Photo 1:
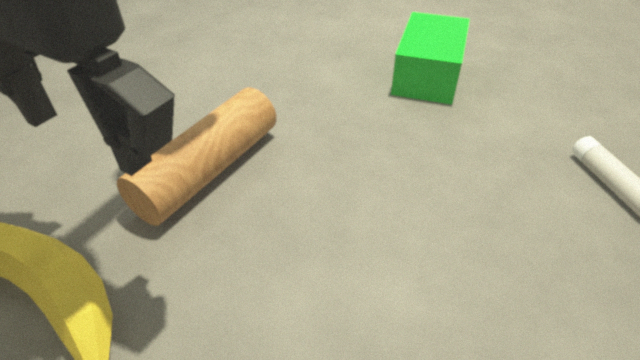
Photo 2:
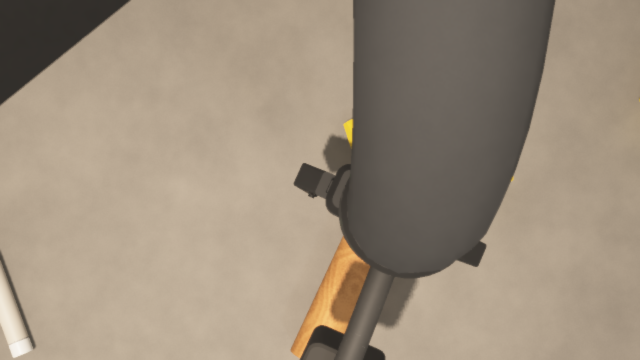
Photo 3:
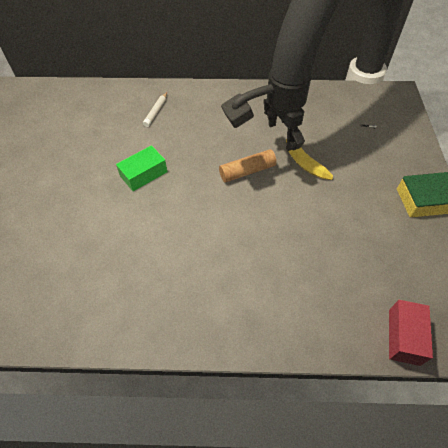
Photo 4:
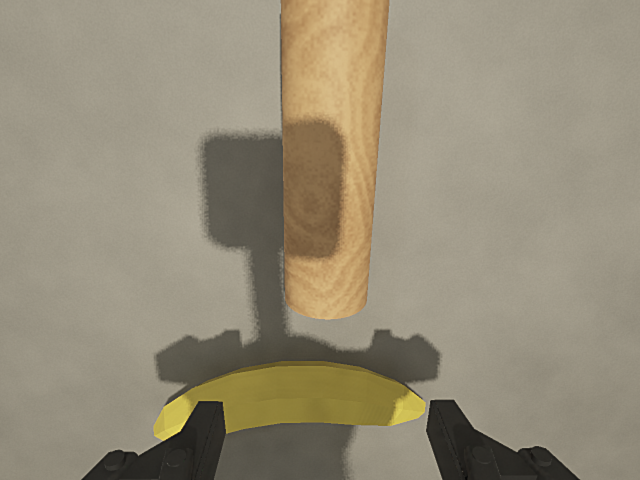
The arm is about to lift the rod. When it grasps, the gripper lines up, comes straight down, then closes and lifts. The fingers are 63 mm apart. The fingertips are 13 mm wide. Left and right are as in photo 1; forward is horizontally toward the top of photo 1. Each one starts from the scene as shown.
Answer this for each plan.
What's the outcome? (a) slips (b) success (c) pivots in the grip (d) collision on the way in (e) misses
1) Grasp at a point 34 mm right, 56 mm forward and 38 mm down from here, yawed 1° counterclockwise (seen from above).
a
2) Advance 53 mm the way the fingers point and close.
e
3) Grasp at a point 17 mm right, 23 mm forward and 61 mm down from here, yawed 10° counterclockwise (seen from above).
b
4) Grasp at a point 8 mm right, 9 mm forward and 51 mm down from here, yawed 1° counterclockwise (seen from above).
b
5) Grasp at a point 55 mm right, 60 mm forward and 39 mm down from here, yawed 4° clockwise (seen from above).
a
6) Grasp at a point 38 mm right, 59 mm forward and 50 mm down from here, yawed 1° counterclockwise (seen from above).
b
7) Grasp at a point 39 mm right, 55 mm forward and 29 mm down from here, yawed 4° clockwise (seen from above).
e
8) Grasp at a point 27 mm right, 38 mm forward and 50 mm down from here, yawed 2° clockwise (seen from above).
b
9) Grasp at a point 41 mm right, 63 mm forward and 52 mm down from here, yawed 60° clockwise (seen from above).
d
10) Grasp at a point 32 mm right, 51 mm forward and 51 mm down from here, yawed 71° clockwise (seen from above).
d
